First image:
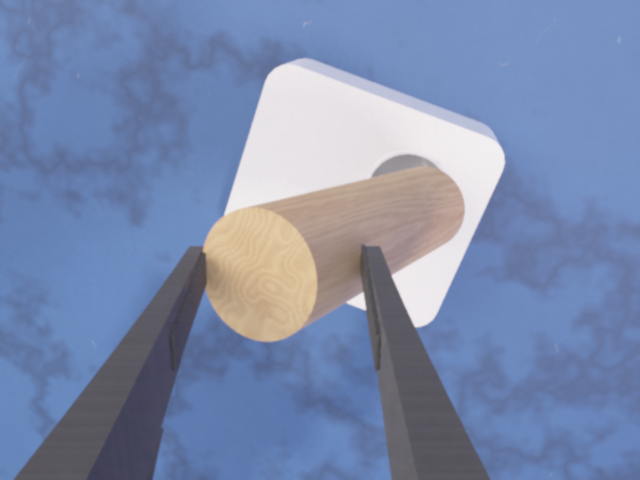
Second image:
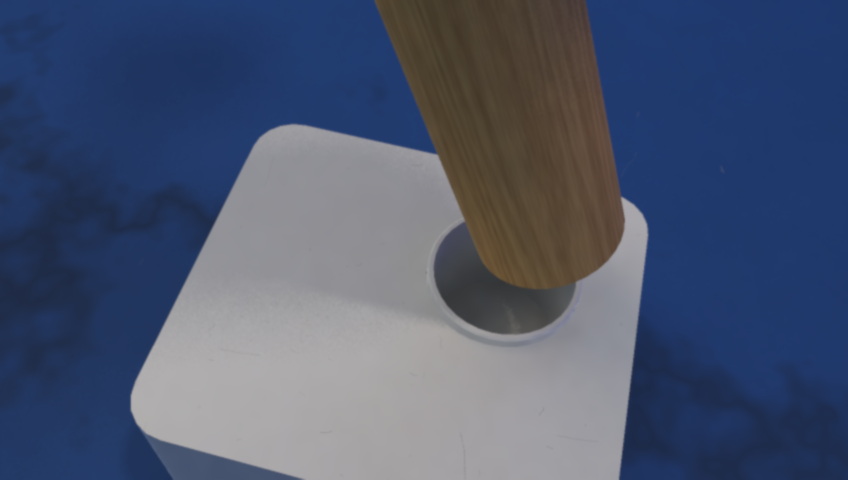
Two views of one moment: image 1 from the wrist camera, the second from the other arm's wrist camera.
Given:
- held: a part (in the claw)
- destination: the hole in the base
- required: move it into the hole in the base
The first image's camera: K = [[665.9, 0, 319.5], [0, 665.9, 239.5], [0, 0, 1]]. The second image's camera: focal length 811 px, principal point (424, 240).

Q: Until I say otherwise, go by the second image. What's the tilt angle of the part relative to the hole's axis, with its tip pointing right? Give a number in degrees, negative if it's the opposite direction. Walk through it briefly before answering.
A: Tip at (548, 227)
50 mm back along its center line: (486, 16)
If it were straight, that would be at (607, 23)
The difference has a component of 119.4 px left
At about 6.92 px/mm, that's 119.4 / 6.92 = 17.3 mm
Its tail end leans asin(17.3 / 50) = 20° that way, so its tip points right
Answer: +20
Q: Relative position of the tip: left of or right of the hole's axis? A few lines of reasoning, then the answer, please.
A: Tip at (548, 227), hole at (504, 271)
Gap along the axis ≈ 16.1 mm
Pushed straight in, it lands at (535, 271)
Its miss has a component of 29.8 px right
Scale that way ≈ 4.82 px/mm
Offset = 29.8 / 4.82 = 6.2 mm
Answer: Right
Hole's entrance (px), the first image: (407, 193)
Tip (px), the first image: (424, 207)
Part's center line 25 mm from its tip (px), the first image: (397, 218)
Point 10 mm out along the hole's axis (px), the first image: (406, 200)
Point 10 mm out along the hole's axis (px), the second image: (511, 244)
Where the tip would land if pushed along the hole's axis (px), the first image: (424, 196)
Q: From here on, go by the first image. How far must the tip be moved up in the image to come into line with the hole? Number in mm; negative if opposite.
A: +0.6
